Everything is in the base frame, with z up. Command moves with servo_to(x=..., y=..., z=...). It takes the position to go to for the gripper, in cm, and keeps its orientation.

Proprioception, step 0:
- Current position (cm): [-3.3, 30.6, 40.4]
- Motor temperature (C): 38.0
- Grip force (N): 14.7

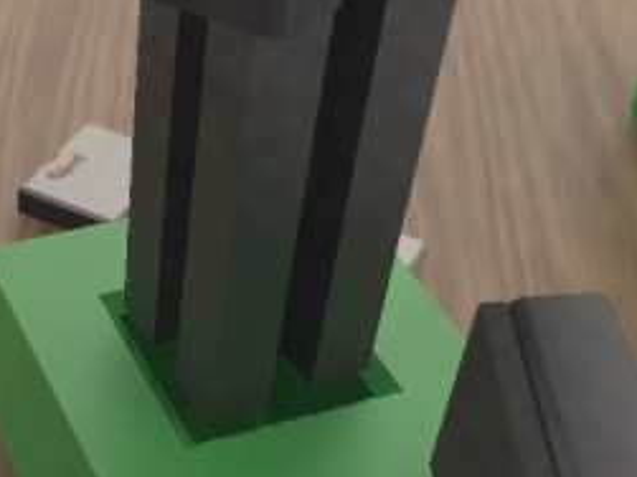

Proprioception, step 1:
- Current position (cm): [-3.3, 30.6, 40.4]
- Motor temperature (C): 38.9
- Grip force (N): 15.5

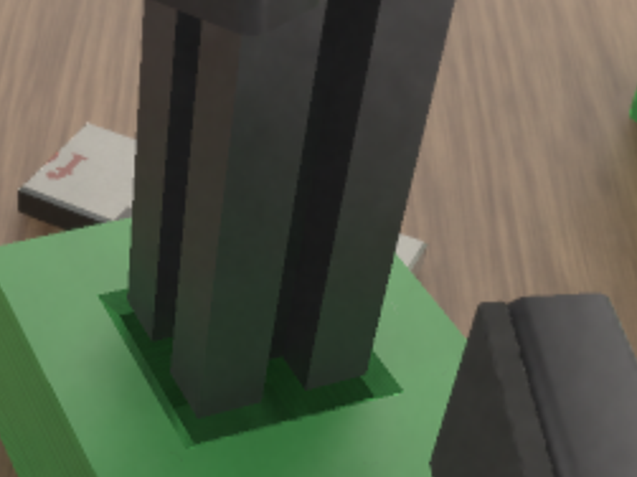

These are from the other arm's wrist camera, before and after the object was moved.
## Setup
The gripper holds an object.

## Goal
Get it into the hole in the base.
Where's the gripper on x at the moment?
-3.3

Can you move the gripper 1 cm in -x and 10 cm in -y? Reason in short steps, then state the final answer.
Now at [-3.3, 30.6, 40.4]
Move by [-1.0, -10.0, 0.0]
x: -3.3 - 1.0 = -4.3
y: 30.6 - 10.0 = 20.6
z: 40.4 + 0.0 = 40.4
Final answer: servo_to(x=-4.3, y=20.6, z=40.4)

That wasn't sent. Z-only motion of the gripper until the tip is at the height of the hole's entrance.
servo_to(x=-3.3, y=30.6, z=40.4)
